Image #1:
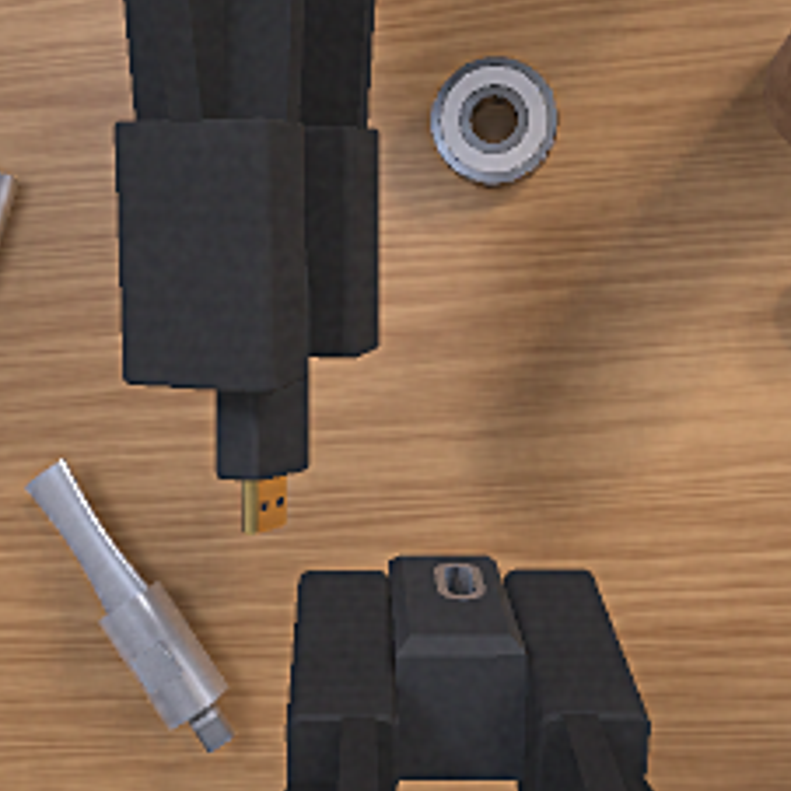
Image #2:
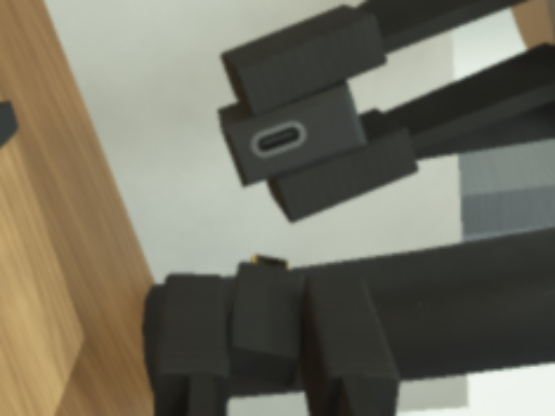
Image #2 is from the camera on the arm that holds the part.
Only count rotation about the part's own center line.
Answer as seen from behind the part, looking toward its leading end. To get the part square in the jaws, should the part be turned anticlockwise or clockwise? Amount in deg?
anticlockwise, 7.8°
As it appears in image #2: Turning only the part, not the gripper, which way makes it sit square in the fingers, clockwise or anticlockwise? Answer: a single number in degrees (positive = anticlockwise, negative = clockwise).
7.8
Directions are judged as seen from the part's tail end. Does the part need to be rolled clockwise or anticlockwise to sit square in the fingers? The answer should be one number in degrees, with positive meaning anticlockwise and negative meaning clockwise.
7.8
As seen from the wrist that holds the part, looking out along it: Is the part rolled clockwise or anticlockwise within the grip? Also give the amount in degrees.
clockwise, 7.8°
